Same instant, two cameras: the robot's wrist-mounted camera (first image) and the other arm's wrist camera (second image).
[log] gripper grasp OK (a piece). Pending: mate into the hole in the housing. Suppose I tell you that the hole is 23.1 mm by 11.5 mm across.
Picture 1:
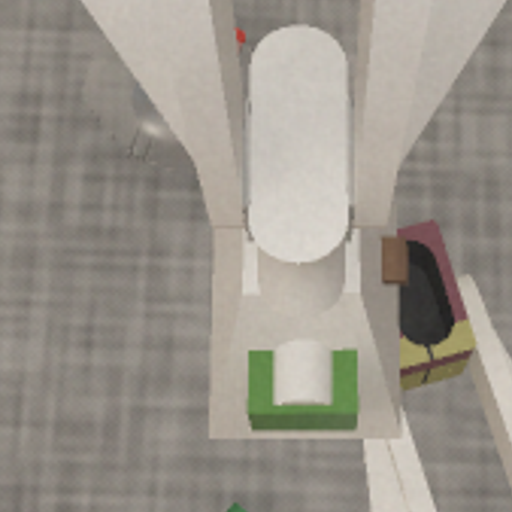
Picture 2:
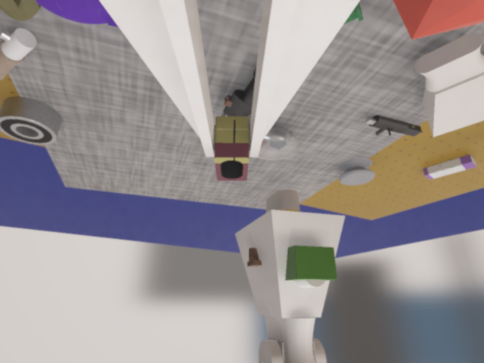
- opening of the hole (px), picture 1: (417, 292)
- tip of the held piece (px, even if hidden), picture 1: (306, 322)
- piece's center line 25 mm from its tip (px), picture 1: (304, 276)
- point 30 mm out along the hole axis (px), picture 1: (431, 243)
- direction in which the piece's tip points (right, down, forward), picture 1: [-0.01, 0.31, 0.95]
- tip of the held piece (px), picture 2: (281, 196)
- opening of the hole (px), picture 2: (231, 170)
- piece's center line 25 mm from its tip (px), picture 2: (284, 248)
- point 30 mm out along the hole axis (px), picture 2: (231, 226)
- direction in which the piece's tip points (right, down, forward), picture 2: [0.00, -0.94, 0.35]
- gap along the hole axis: 16 mm
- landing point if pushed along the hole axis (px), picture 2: (279, 167)
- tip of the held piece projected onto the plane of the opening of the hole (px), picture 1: (306, 343)
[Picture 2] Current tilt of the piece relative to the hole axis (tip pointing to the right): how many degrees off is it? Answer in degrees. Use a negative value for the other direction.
0
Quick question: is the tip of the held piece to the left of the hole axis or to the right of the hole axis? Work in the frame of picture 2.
right
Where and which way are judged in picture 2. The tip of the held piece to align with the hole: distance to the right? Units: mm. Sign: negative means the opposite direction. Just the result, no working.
-25
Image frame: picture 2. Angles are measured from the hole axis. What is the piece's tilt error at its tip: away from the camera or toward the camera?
The tip is off by 2° toward the camera.
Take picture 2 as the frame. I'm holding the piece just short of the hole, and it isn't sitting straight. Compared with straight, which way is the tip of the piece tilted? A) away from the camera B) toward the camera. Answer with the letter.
B
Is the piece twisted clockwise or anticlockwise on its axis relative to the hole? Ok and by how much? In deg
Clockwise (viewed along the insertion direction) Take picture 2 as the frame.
clockwise, 16 degrees
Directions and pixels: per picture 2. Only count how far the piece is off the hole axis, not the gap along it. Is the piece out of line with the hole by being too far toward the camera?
Yes
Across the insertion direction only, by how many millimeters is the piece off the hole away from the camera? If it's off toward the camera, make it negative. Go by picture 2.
-2 mm
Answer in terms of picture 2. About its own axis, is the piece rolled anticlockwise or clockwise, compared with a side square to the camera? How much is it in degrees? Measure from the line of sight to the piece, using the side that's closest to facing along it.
clockwise, 25 degrees
